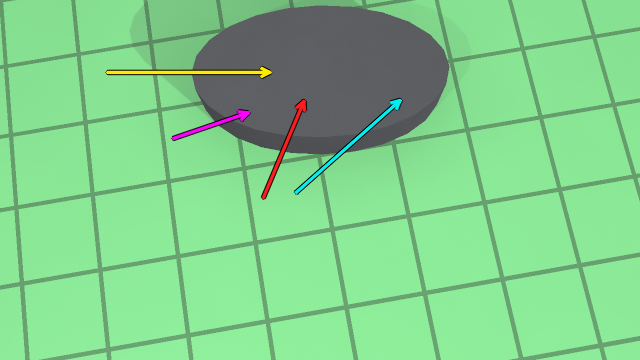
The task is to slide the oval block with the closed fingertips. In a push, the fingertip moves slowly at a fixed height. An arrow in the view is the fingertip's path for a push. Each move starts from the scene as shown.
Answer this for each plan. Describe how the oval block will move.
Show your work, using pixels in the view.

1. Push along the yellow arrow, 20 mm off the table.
Center of mass: (320, 81)
Path: (107, 72) to (269, 72)
Looking along the push, its line passes 2 mm left of the center of mass.
That leaves almost no lever to turn it.
Answer: It slides along with almost no turn.

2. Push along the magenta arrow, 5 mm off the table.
Center of mass: (320, 81)
Path: (173, 138) to (247, 112)
The line of the push goes through the center of mass.
That leaves almost no lever to turn it.
Answer: It slides along with almost no turn.
